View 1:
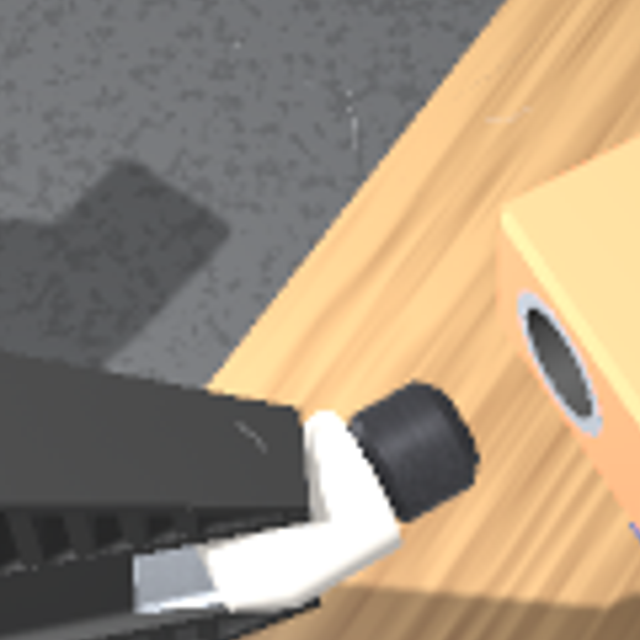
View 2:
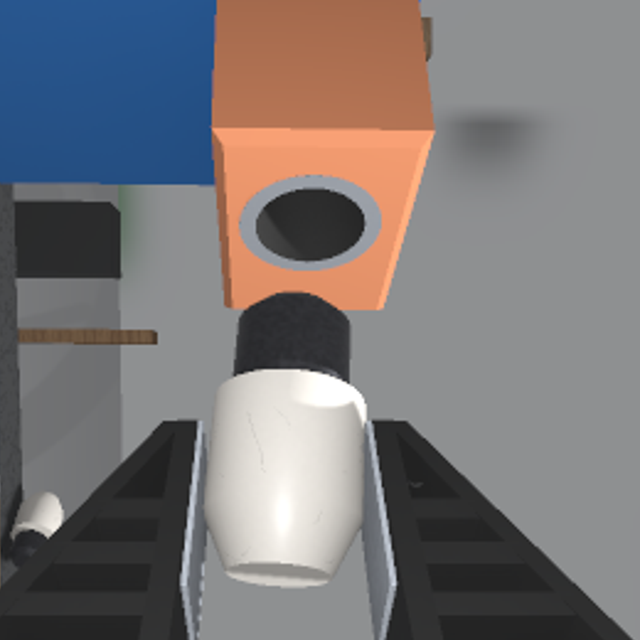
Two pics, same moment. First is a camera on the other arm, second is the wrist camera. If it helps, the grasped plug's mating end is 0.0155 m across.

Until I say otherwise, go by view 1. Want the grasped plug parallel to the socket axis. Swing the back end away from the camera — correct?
No

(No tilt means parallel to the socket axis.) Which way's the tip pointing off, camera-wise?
Toward the camera.

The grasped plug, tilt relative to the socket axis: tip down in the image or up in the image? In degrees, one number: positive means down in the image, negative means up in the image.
-2

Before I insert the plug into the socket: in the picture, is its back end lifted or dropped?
Dropped

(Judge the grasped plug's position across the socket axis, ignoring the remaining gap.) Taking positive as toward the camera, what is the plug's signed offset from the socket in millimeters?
-2 mm

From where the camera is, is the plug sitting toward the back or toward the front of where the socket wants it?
back
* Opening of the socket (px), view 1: (558, 363)
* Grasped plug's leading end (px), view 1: (458, 424)
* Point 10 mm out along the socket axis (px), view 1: (492, 398)
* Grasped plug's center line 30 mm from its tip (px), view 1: (253, 540)
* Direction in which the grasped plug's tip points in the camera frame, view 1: [0.86, -0.44, 0.24]
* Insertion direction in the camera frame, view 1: [0.87, -0.40, 0.30]
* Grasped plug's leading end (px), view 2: (295, 314)
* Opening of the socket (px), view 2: (310, 227)
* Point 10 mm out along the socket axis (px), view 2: (311, 284)
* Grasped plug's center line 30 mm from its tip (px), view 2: (282, 523)
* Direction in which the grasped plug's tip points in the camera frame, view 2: [0.07, -0.92, 0.39]
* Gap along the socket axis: 15 mm
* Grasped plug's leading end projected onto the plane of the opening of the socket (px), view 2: (293, 226)
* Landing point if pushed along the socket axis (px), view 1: (558, 371)

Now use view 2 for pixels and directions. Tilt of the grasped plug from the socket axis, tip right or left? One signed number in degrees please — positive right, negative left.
4
